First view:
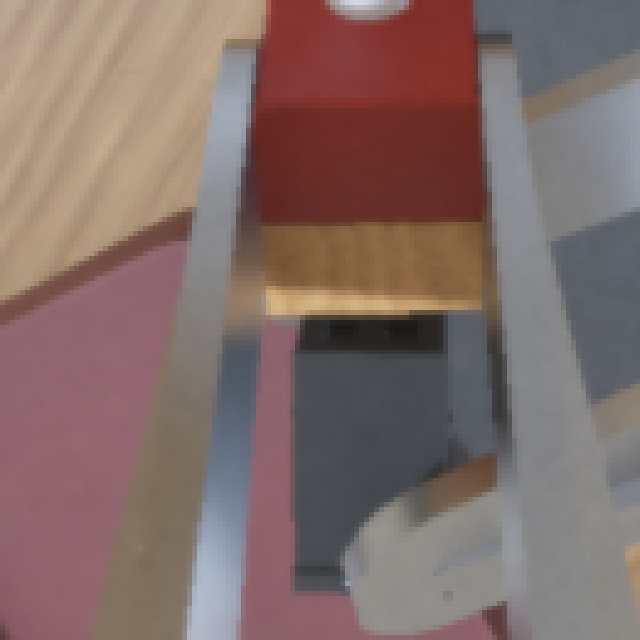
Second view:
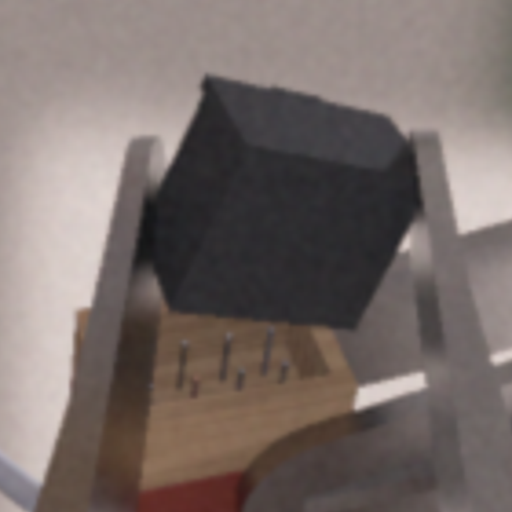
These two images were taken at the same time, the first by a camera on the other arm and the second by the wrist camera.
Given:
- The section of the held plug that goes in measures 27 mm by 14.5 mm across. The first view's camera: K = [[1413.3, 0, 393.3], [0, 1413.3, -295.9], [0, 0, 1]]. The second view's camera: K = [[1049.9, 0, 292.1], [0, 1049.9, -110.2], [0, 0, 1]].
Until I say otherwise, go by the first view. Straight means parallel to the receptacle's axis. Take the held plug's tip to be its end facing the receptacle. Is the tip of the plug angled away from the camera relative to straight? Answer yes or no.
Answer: yes
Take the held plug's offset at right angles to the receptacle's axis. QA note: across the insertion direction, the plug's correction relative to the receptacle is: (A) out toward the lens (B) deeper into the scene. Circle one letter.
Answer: B
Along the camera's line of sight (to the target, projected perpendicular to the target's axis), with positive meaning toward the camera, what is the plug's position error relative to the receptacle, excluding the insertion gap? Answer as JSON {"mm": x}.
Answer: {"mm": 3.1}
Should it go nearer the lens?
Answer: No
